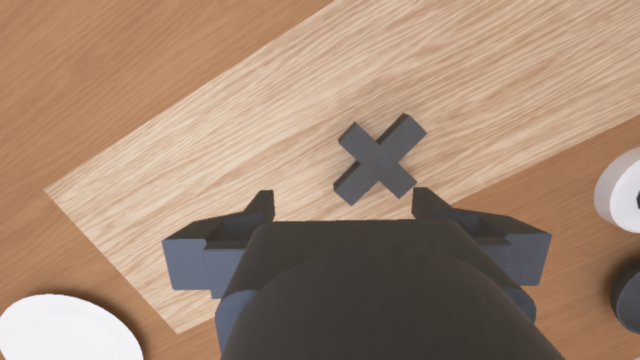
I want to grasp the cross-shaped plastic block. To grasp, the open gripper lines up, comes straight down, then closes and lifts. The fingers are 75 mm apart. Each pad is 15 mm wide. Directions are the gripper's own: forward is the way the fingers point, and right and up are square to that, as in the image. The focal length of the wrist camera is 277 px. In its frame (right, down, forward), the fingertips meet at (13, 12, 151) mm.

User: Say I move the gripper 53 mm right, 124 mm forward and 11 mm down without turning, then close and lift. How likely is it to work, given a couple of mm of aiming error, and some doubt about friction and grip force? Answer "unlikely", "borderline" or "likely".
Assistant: borderline
